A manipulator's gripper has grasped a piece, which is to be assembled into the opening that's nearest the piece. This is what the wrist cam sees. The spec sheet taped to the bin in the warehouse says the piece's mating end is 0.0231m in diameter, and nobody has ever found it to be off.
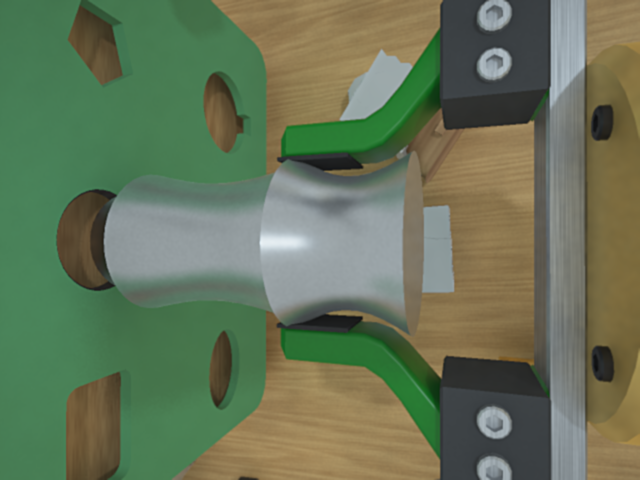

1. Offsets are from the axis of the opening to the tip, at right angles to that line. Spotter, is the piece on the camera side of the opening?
No
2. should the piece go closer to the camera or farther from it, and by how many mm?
closer to the camera, 4.9 mm
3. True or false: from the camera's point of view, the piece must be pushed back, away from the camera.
False
